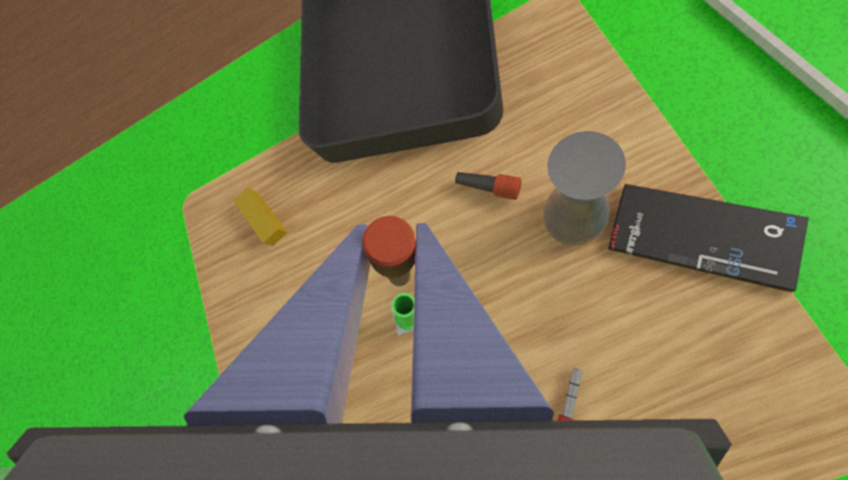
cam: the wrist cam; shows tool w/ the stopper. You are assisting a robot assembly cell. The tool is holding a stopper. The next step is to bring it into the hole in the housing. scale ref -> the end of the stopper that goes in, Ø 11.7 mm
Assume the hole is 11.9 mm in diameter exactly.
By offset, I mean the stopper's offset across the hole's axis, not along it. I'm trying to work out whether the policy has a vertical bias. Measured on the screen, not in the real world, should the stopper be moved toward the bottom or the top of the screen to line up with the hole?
Top
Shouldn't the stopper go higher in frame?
Yes
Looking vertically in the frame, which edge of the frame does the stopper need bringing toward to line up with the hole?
The top edge
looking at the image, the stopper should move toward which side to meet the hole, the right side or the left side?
the left side
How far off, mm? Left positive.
-3.6 mm
